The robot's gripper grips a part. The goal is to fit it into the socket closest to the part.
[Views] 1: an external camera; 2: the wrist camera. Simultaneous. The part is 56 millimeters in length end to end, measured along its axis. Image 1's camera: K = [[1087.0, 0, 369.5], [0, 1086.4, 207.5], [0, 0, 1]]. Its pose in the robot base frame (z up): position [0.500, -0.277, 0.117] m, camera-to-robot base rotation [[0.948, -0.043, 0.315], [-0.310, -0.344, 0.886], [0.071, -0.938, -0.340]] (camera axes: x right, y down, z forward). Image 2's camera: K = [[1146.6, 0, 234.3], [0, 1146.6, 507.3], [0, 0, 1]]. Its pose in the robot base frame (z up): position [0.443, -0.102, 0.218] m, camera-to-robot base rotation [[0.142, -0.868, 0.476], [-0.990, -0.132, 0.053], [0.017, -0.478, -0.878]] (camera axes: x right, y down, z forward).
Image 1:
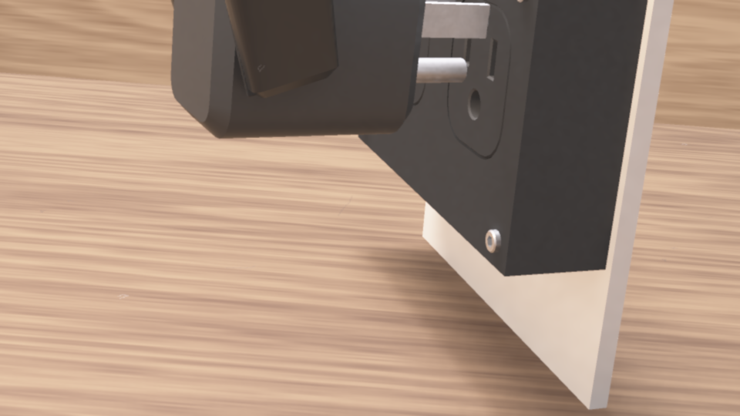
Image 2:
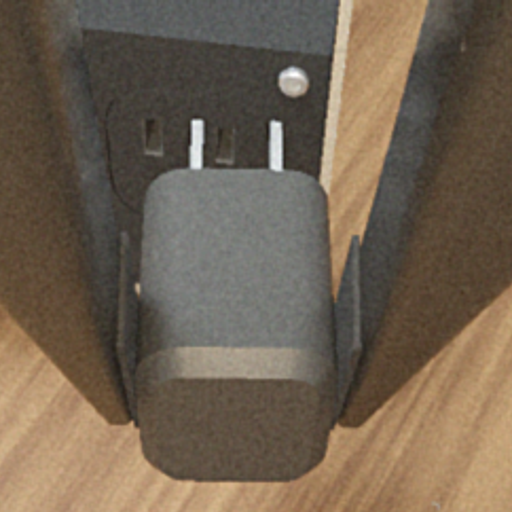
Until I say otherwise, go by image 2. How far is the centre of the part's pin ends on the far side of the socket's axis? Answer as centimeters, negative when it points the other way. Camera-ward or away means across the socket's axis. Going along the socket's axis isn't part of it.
-1.08
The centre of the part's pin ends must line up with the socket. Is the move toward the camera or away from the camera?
away
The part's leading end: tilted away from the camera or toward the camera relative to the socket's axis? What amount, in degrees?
away, 3°
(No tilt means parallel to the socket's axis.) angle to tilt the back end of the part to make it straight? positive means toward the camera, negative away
-3°
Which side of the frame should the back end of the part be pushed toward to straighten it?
Left
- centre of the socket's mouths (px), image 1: (476, 76)
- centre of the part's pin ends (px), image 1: (466, 40)
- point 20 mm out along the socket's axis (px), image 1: (386, 77)
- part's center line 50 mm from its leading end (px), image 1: (223, 37)
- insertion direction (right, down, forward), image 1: [0.95, -0.04, 0.31]
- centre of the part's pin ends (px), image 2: (235, 159)
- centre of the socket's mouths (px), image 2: (188, 163)
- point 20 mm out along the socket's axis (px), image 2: (170, 248)
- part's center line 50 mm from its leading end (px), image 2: (235, 401)
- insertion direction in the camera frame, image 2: [0.14, -0.87, 0.48]
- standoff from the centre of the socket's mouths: 0.73 cm
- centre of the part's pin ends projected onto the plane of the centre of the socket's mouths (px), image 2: (241, 128)
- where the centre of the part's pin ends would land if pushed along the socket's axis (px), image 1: (500, 41)
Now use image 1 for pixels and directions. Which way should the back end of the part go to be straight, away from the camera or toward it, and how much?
Away from the camera, 8 degrees.
